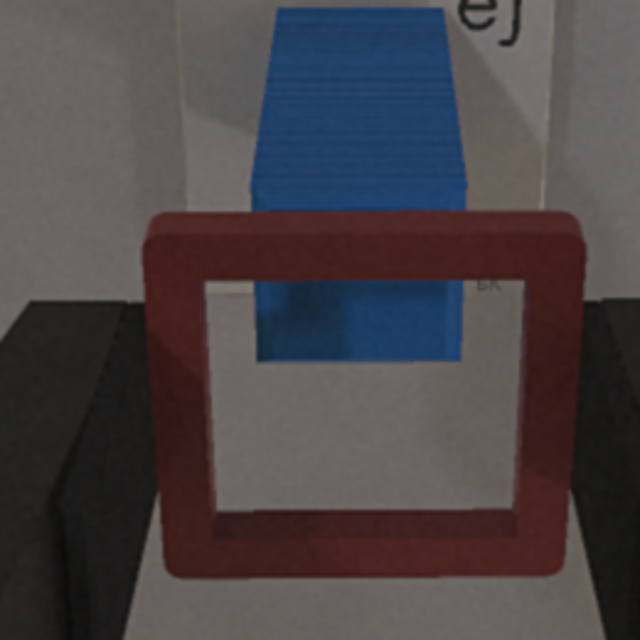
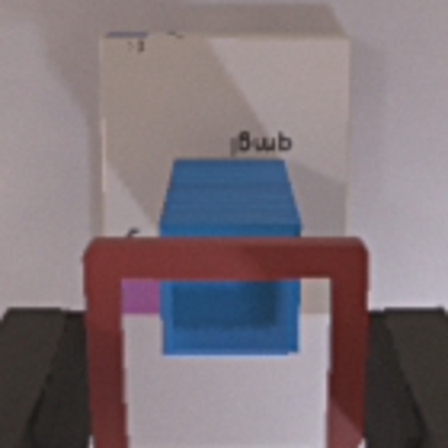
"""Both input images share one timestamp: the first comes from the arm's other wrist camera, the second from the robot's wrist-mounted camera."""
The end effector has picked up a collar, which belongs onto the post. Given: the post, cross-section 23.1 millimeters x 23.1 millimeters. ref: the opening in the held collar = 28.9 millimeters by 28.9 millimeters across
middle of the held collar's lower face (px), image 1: (364, 388)
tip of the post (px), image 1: (358, 285)
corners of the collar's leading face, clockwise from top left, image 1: (146, 209), (582, 209), (558, 546), (169, 549)
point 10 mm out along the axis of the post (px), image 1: (358, 340)
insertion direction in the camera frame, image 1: [-0.02, -0.39, 0.92]
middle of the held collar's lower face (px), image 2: (226, 364)
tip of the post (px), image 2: (230, 295)
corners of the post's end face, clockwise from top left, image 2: (170, 239), (290, 239), (287, 348), (172, 348)
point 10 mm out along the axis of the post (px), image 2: (230, 318)
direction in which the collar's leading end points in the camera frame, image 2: [-0.02, -0.18, 0.98]
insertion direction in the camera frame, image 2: [-0.02, -0.18, 0.98]
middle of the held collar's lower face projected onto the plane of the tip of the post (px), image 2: (226, 310)
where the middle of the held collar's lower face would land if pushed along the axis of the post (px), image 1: (365, 264)

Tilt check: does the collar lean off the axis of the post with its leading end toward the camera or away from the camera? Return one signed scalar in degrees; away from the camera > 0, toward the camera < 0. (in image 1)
0.0

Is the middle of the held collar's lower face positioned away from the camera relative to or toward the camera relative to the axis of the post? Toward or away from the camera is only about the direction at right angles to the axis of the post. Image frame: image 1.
toward

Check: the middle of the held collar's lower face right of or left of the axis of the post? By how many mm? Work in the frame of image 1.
right, 0.7 mm

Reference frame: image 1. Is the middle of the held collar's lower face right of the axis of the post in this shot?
yes
